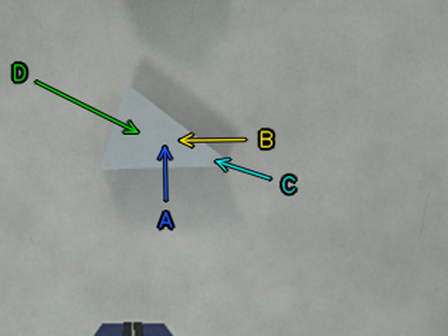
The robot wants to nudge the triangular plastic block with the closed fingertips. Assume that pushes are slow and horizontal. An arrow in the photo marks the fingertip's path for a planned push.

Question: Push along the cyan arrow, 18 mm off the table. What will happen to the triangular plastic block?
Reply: It slides along with almost no turn.
